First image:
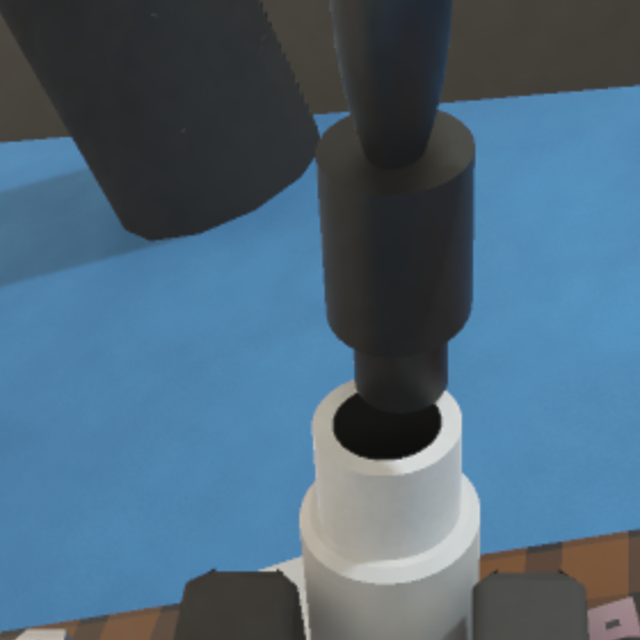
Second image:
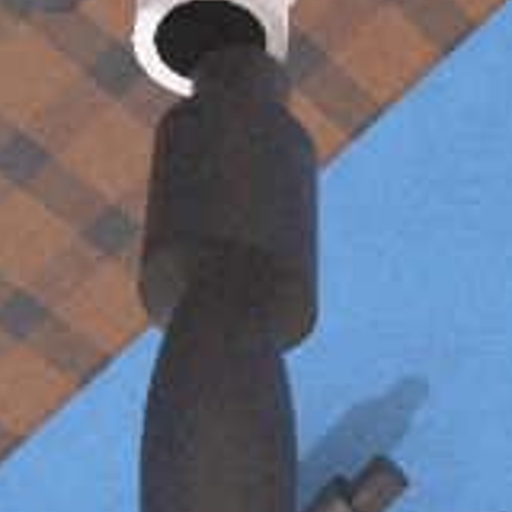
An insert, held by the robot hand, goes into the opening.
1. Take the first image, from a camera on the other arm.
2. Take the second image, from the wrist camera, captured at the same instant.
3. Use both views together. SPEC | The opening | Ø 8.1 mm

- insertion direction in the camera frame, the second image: [-0.02, -0.60, 0.80]
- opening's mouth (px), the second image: [210, 41]
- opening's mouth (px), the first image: [387, 421]
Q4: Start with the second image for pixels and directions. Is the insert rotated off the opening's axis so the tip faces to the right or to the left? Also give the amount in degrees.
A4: 0°
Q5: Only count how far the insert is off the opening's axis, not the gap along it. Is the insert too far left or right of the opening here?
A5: right
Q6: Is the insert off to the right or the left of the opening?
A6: It's off to the right.
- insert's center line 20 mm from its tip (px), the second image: [229, 292]
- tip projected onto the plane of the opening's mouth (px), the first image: [401, 387]
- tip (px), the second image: [240, 80]
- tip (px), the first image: [401, 383]
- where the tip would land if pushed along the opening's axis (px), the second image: [240, 76]
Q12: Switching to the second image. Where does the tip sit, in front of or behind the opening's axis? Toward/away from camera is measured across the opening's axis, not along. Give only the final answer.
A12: behind
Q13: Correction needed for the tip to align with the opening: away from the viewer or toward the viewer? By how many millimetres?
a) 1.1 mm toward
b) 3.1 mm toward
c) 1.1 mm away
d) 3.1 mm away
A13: b
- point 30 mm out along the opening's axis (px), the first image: [374, 49]
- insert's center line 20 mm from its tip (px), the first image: [396, 155]
